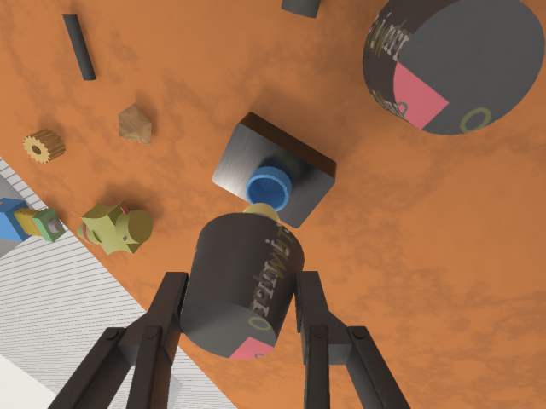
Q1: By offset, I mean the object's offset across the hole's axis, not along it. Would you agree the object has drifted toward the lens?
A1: No
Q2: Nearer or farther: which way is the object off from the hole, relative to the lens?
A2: Farther
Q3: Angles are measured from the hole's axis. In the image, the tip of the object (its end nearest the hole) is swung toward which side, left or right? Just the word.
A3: left
